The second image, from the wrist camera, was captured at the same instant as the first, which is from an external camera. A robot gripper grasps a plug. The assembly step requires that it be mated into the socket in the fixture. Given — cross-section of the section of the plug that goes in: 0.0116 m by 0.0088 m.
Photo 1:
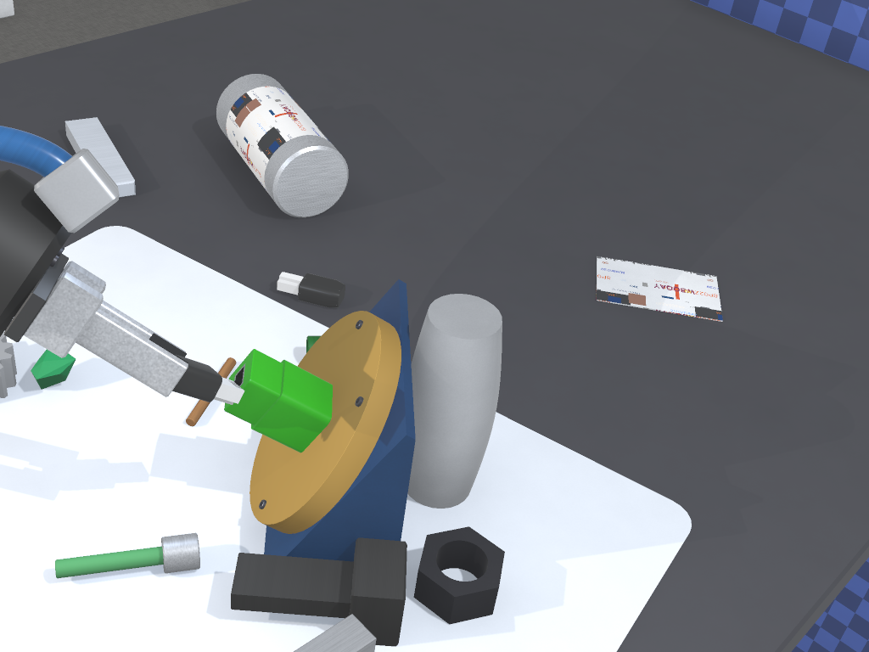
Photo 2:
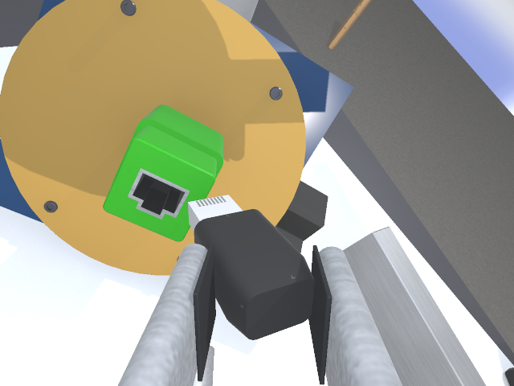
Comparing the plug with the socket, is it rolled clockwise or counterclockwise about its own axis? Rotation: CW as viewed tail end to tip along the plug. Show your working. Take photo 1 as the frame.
Across its tip, its midline runs from (231, 400) to (240, 383)
Matched to the socket, that would run from (229, 397) to (241, 386)
So it's rolled about 29° counterclockwise
So: Counterclockwise

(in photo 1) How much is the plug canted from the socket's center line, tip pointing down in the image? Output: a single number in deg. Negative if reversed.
-7

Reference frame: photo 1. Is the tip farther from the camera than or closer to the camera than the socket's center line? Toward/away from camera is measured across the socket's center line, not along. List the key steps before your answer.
Photo 1: tip at (235, 392), socket at (238, 379)
Photo 2: tip at (208, 208), socket at (158, 193)
Let g be the gap along the axis, d the offset away from photo 1's camera, and s the offset downward in photo 1
s ≈ 6.0 mm
In photo 1 it looks -1.4 mm out along the axis: 0.96 g + 0.28 d = -1.4
In photo 2 it looks 13.8 mm across the axis (right is positive): -0.81 d + 0.59 s = 13.8
Solving: g = 2.2 mm, d = -12.7 mm
So: Closer

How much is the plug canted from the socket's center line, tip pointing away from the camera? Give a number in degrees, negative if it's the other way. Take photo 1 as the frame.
+20
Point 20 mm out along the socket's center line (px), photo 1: (201, 360)
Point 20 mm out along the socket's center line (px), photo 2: (143, 228)
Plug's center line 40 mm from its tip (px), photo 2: (277, 304)
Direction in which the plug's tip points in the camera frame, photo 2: [-0.43, -0.41, 0.81]
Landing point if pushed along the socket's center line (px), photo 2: (209, 205)
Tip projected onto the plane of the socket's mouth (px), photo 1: (240, 394)
